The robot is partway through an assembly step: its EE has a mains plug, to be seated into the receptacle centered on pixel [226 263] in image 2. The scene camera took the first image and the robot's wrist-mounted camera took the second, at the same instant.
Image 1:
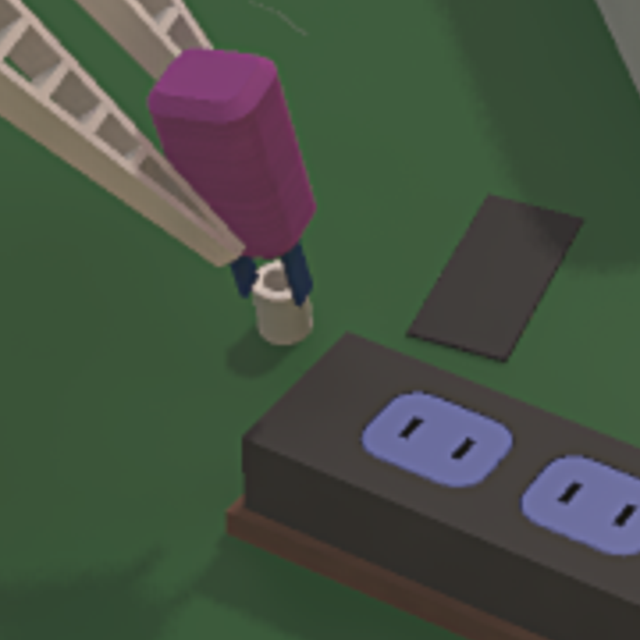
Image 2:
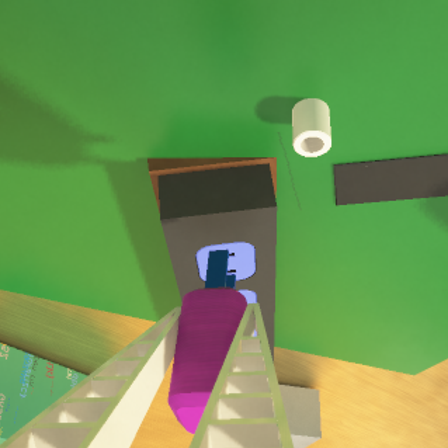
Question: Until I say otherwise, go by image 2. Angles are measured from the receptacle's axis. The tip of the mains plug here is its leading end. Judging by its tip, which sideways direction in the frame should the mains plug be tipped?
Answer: Left
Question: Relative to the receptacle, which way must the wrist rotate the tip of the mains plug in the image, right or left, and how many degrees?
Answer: Left, 10 degrees
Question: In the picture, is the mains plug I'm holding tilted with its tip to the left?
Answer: No
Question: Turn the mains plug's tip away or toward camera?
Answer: toward
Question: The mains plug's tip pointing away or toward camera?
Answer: away
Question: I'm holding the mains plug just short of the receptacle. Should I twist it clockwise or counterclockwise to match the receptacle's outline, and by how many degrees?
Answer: Clockwise, 7 degrees.
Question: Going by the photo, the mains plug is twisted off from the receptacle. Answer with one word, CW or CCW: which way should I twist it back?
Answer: CW
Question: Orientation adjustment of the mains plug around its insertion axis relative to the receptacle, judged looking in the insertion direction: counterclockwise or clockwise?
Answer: clockwise
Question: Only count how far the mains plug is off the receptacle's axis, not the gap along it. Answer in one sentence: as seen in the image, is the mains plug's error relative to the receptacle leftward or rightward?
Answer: Its error is leftward.
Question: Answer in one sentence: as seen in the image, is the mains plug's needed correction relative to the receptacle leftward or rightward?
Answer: Its needed correction is rightward.
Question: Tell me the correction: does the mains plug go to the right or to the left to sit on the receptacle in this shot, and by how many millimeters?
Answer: To the right, 1.3 millimeters
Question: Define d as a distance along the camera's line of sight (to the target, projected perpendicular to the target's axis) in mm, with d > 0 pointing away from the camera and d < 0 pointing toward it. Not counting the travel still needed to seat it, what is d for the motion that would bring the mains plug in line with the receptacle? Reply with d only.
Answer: 38.0
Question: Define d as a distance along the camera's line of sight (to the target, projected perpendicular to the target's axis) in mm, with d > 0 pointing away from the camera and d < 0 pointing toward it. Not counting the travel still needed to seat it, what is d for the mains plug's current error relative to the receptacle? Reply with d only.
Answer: -38.0
